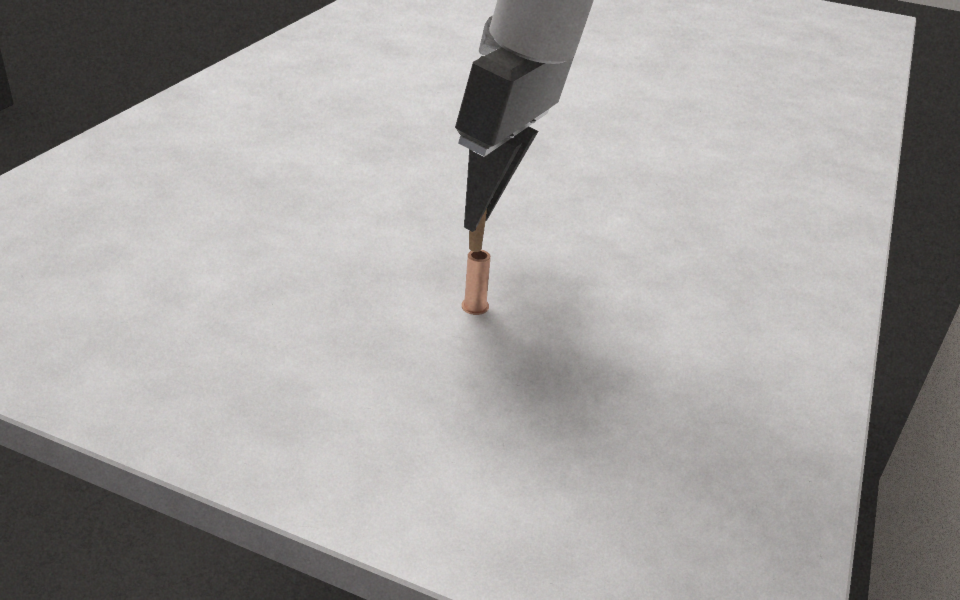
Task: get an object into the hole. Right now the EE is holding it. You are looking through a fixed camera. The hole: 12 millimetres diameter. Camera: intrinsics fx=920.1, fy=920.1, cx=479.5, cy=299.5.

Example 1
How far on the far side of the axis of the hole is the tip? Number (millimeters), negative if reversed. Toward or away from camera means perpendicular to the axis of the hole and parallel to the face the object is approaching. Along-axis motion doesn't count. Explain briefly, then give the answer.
Tip at (475, 248), hole at (479, 255)
Gap along the axis ≈ 4.6 mm
Pushed straight in, it lands at (474, 253)
Its miss has a component of 1.0 px farther from the camera
Scale that way ≈ 0.74 px/mm
Offset = 1.0 / 0.74 = 1.4 mm
Answer: 1.4
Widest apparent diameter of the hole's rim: 16 px
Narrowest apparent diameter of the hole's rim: 9 px
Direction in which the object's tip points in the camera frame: [-0.07, 0.81, 0.58]
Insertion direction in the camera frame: [-0.07, 0.81, 0.58]
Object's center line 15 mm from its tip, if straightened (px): (476, 231)
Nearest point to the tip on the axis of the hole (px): (479, 249)
